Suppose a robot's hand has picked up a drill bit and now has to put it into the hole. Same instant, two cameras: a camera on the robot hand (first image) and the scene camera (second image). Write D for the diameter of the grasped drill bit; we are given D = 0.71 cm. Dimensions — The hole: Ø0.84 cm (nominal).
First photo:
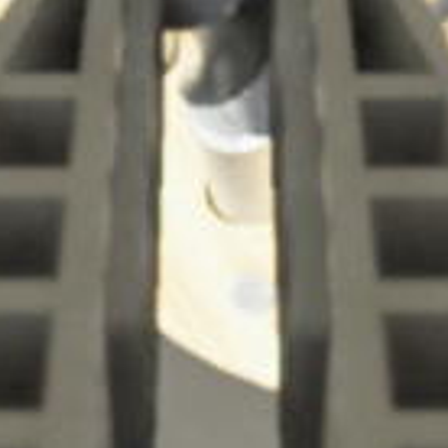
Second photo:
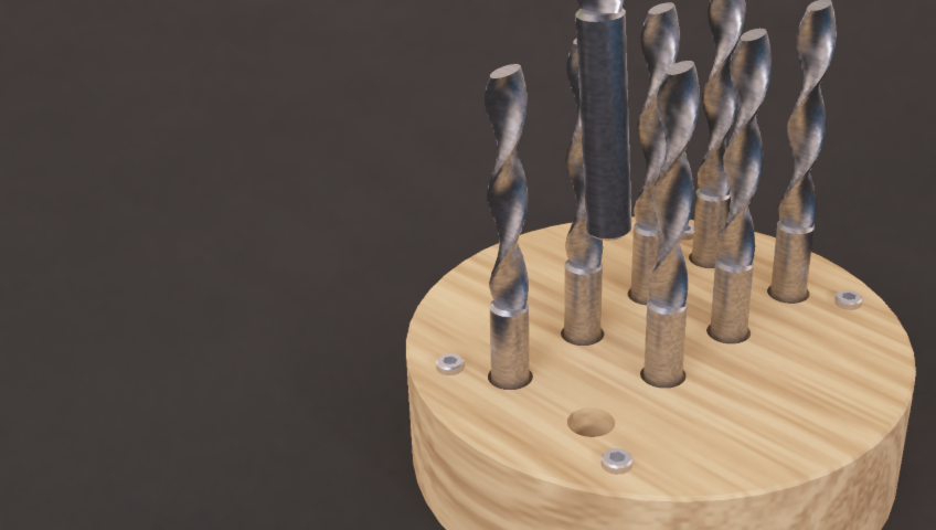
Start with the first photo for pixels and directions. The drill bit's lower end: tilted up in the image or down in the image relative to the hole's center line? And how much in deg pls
Down, 1°
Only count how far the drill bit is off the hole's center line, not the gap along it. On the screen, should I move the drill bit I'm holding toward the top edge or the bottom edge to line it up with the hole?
top
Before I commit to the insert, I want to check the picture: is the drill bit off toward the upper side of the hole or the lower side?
It's off toward the lower side in the picture.
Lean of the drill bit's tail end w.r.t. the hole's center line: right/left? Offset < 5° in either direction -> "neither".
neither
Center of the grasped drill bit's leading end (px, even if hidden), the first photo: (252, 188)
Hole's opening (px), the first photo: (239, 189)
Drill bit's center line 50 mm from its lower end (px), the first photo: (223, 47)
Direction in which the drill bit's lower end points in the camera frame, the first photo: [0.05, 0.25, 0.97]
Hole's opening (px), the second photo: (591, 422)
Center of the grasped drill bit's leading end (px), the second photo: (609, 231)
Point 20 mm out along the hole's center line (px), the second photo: (593, 326)
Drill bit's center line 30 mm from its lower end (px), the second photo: (601, 49)
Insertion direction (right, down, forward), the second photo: [0.03, 0.86, 0.50]
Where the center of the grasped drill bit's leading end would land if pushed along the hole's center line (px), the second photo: (603, 442)
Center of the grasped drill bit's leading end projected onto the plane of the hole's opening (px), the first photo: (244, 241)
